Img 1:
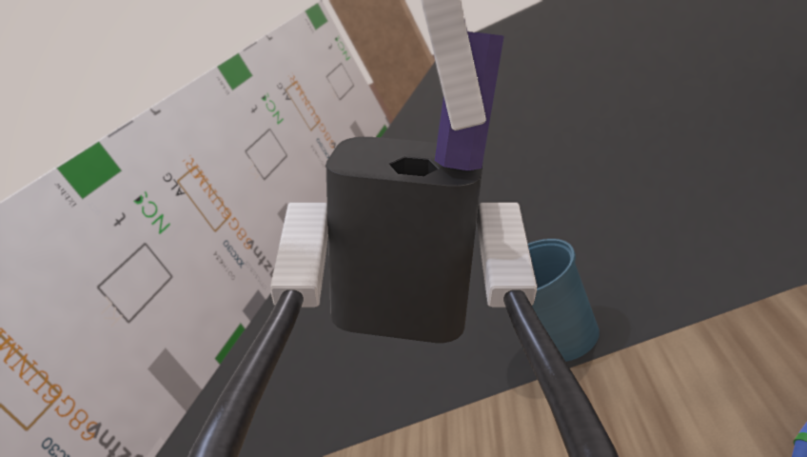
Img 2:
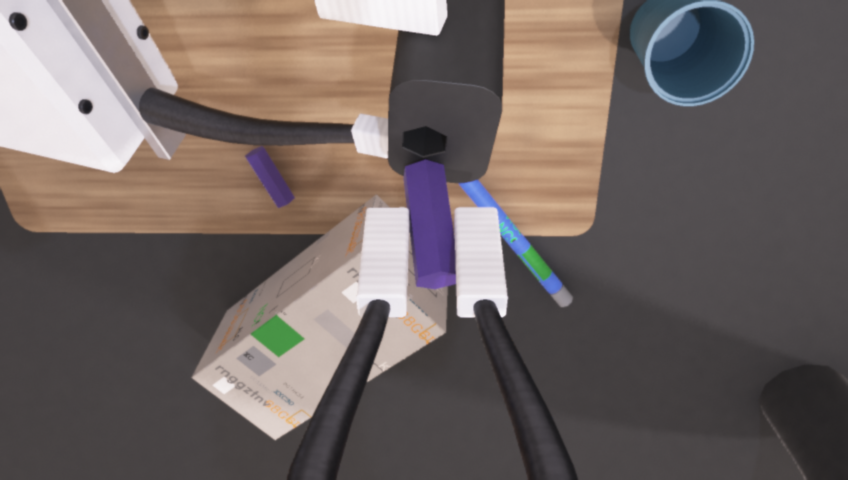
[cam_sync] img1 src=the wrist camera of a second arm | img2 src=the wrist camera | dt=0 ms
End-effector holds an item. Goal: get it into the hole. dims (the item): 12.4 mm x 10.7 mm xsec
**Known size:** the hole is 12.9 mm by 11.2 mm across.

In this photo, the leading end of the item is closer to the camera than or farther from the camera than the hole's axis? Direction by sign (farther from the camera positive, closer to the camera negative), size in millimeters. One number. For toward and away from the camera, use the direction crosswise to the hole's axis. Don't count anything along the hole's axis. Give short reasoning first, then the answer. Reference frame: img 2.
Img 2: tip at (423,171), hole at (424,142)
Img 1: tip at (458,164), hole at (413,166)
Let g be the gap along the axis, d the offset away from img 2's camera, and s the offset to the right in img 2
s ≈ 0.5 mm
In img 2 it looks 8.1 mm out along the axis: 0.79 g + 0.61 d = 8.1
In img 1 it looks 11.4 mm across the axis (right is positive): 0.99 d + 0.12 s = 11.4
Solving: g = 1.4 mm, d = 11.5 mm
=> 11.5
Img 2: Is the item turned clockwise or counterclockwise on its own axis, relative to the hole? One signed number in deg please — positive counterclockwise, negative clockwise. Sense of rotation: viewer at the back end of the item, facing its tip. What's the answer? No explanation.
-3
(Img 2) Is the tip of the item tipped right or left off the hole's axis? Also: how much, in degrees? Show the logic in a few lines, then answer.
Tip at (423,171)
30 mm back along its center line: (436,271)
If it were straight, that would be at (413,268)
The difference has a component of 23.1 px right
At about 3.9 px/mm, that's 23.1 / 3.9 = 5.9 mm
Its back end leans asin(5.9 / 30) = 11° that way, so its tip points left
=> Left, 11°
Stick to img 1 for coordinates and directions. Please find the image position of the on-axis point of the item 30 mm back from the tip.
(476,43)
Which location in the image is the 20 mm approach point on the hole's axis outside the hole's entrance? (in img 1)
(417,90)
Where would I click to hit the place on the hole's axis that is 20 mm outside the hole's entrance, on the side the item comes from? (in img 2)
(418,206)
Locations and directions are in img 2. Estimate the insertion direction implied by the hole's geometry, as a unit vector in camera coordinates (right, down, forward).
[0.08, -0.87, 0.48]
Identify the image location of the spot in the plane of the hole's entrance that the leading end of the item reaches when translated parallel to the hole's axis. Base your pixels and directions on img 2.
(423,167)
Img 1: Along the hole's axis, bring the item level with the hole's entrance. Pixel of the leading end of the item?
(457,169)
